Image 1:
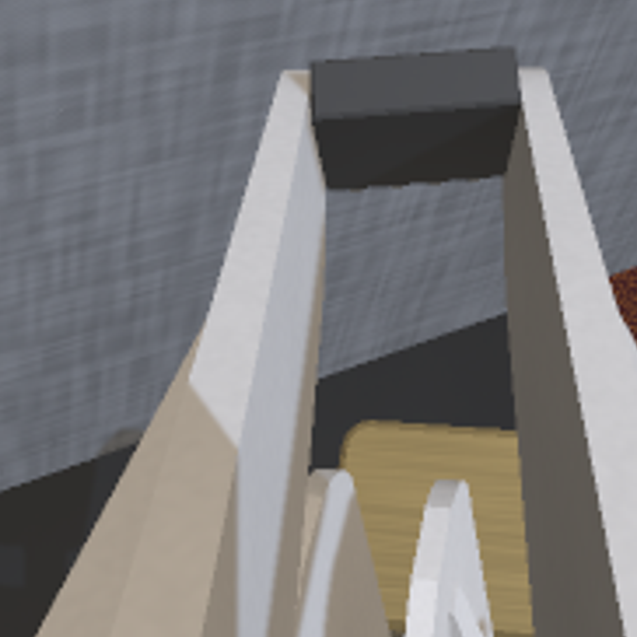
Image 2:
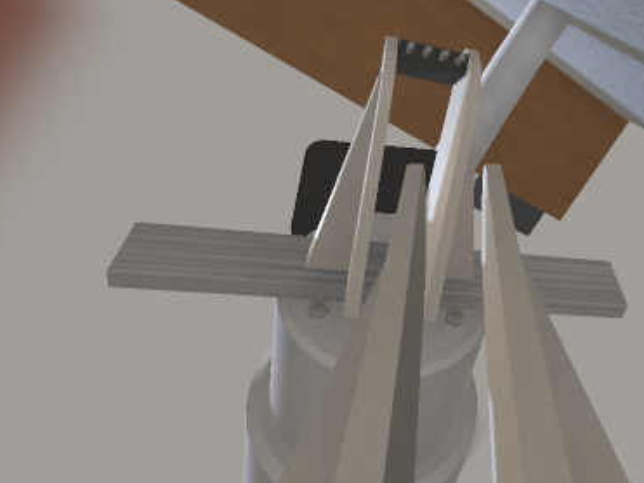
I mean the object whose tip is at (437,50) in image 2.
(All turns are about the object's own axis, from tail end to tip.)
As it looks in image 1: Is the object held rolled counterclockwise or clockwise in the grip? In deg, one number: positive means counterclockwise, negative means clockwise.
+4
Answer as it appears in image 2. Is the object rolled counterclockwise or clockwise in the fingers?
Clockwise
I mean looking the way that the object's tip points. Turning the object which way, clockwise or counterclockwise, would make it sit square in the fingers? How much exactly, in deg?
4° clockwise
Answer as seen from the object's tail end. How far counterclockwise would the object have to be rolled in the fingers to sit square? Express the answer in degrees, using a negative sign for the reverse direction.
-4
